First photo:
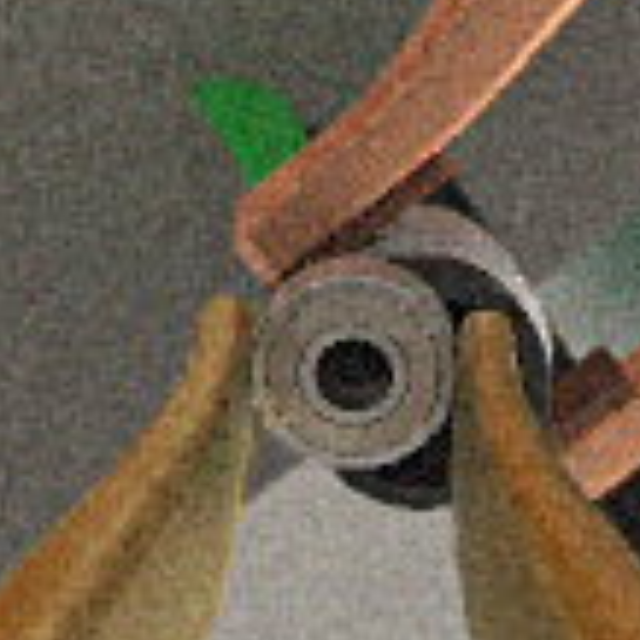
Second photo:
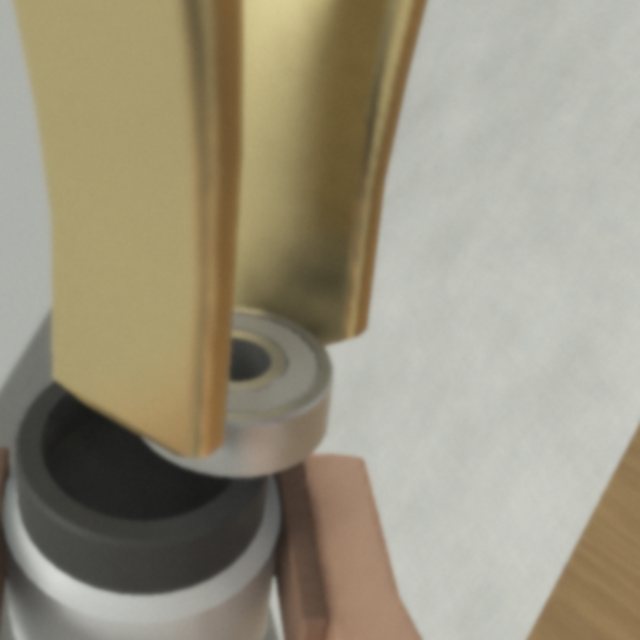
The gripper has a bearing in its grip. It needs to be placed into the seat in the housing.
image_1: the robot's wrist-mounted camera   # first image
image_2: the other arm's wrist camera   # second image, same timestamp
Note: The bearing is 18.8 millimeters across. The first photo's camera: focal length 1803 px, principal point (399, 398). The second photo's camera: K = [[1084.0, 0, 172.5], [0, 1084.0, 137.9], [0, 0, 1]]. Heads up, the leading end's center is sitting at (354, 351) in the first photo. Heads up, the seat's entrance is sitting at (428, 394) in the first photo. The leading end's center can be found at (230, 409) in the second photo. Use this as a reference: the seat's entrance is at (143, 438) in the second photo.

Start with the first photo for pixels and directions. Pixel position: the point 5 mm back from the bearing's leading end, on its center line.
(353, 372)

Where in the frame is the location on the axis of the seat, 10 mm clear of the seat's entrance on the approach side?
(442, 430)

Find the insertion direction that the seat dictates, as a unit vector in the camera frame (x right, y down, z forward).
[-0.11, -0.32, 0.94]

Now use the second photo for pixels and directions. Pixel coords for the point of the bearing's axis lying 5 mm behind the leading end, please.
(232, 365)

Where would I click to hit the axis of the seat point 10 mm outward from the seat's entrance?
(144, 357)

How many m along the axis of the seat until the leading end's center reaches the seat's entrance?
0.0013 m

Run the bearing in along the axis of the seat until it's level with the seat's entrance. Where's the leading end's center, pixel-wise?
(229, 418)

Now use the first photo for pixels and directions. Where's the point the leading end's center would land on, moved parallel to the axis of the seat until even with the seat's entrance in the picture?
(353, 347)

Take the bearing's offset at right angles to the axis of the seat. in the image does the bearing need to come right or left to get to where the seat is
right

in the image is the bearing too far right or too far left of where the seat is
too far left

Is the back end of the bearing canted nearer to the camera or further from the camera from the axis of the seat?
further

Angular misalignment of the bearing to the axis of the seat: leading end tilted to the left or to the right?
right

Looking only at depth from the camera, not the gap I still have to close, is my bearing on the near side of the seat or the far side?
It's on the near side.

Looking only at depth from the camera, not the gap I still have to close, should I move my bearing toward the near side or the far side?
Toward the far side.
